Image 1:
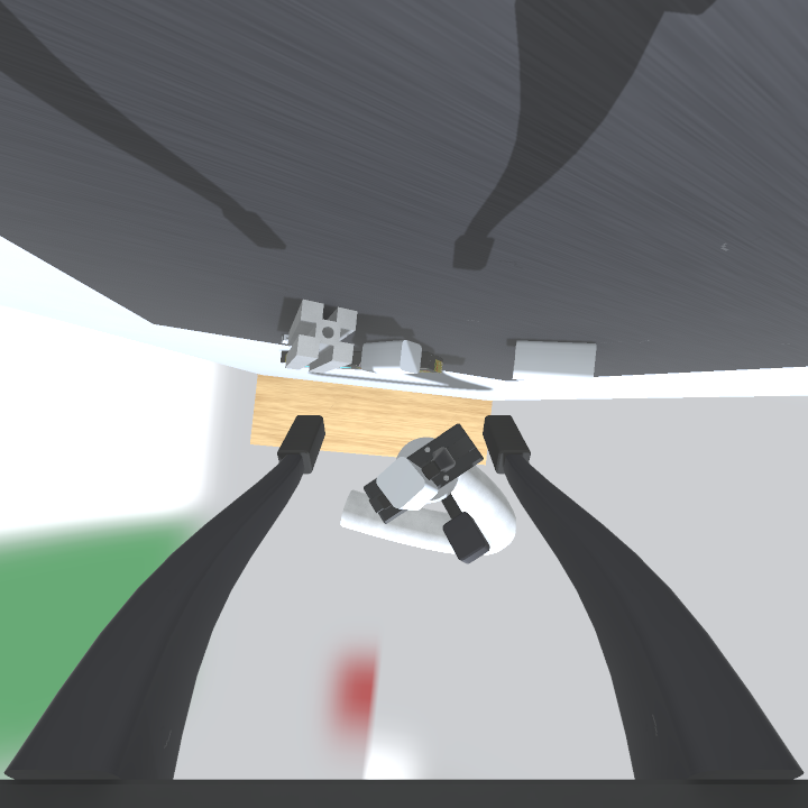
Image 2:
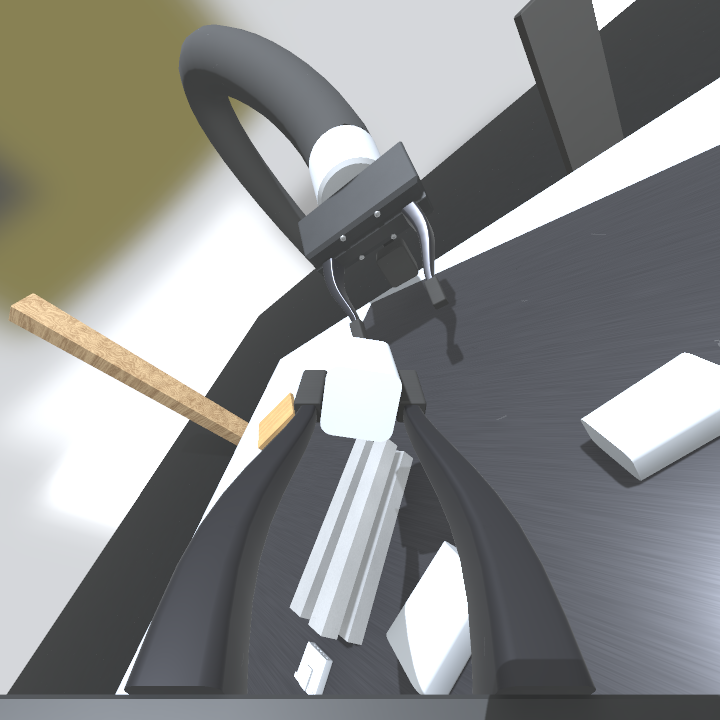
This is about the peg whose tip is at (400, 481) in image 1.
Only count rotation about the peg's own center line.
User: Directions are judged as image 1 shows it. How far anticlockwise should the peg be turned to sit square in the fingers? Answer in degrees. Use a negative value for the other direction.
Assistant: -8.6

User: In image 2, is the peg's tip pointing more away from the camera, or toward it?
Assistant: away

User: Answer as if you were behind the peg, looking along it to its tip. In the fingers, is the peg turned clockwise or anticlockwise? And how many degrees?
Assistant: clockwise, 8.6°
